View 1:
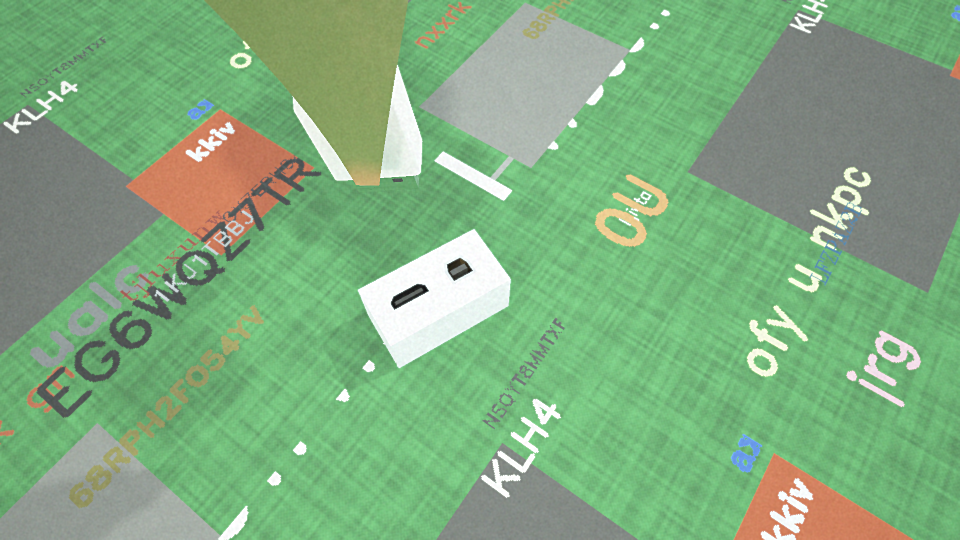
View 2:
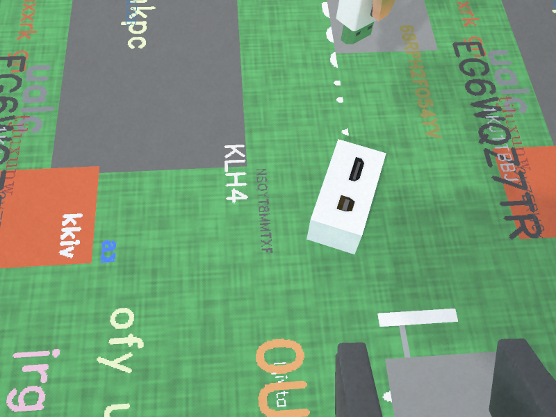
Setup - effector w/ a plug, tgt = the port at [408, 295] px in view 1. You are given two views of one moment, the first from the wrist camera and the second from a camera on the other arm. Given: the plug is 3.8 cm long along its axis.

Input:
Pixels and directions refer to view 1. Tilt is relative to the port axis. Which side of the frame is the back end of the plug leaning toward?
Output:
Left
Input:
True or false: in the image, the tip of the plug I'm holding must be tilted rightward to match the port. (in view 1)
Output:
False
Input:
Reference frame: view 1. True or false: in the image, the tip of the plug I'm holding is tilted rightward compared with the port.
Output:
True
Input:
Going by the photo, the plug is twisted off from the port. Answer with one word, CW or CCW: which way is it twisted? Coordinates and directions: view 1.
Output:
CW
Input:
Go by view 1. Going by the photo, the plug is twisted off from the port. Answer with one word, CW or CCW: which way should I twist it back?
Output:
CCW
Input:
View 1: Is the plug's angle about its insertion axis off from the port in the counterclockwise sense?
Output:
No.
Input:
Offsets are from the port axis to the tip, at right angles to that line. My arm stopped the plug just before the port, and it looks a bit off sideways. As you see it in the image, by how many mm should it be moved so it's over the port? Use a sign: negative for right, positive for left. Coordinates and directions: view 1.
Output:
+2 mm
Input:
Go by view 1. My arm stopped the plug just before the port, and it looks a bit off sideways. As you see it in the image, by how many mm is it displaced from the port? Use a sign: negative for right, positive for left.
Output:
-2 mm
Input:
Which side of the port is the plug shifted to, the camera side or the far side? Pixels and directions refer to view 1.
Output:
The camera side, 15 mm.
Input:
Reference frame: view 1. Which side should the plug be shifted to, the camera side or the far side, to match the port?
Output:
The far side, 15 mm.
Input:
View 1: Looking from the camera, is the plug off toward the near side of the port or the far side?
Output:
Near side
